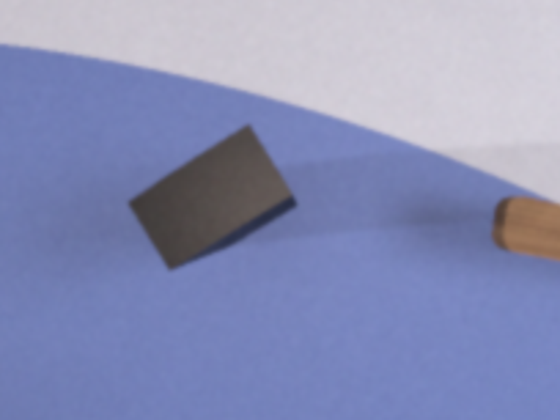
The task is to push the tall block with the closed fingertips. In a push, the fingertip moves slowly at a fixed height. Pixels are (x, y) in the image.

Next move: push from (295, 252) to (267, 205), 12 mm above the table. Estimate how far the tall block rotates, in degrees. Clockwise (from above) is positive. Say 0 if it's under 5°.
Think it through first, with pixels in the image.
In the image, it goes mostly up.
The center of mass is at (236, 203). Projected to the push's height, it's at (249, 206).
The push's line passes right of the center of mass.
Pushing up, right of the center of mass, turns it counterclockwise.
Answer: -20
